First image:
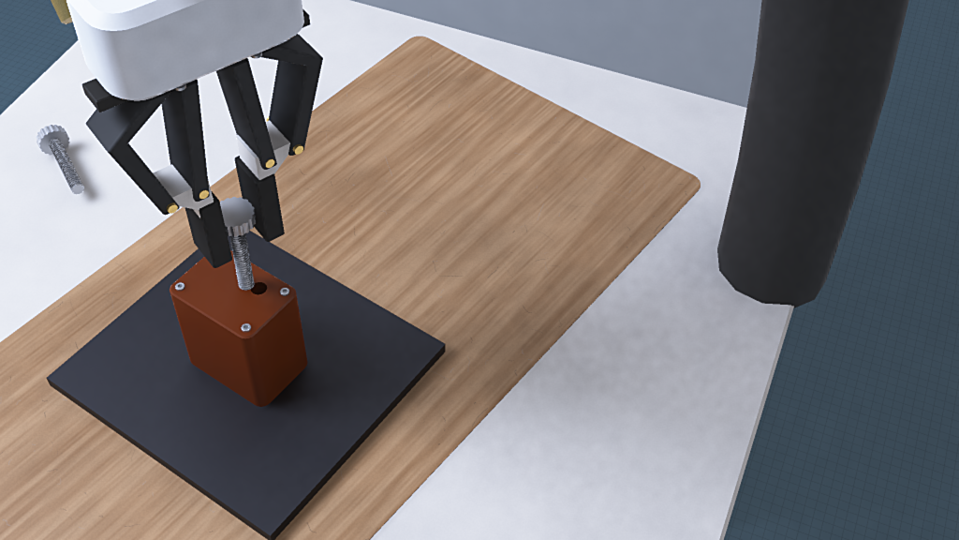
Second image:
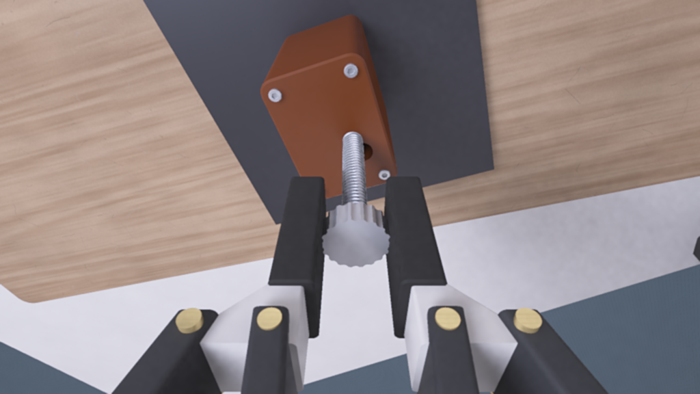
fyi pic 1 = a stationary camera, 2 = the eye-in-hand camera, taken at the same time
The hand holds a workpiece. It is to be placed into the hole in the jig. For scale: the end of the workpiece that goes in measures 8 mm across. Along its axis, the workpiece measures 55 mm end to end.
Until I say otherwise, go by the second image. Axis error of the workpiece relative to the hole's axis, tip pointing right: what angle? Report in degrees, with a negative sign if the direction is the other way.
0
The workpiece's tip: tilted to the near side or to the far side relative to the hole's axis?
Near side
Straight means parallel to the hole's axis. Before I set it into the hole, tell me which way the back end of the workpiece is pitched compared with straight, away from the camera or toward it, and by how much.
Away from the camera by 2°
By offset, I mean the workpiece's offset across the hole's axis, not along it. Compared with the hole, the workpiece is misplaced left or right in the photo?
Left
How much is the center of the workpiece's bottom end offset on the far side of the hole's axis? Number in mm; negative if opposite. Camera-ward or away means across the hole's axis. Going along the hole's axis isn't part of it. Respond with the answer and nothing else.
-6
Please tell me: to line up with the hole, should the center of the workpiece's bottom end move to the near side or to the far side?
Far side
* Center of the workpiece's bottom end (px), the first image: [246, 284]
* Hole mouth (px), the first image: [258, 288]
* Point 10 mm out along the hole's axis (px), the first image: [256, 275]
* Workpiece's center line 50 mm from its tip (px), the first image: [235, 218]
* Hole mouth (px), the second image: [362, 152]
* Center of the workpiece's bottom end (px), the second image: [352, 140]
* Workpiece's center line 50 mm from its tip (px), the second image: [355, 231]
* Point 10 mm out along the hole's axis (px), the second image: [363, 165]
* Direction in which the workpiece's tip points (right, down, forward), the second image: [-0.01, -0.64, 0.77]
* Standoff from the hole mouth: 0 mm
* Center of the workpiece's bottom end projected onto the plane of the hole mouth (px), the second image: [352, 139]
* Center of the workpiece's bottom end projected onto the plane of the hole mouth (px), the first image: [246, 285]
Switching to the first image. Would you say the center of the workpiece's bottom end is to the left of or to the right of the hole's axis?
Left
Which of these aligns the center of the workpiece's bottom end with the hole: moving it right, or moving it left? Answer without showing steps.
Right
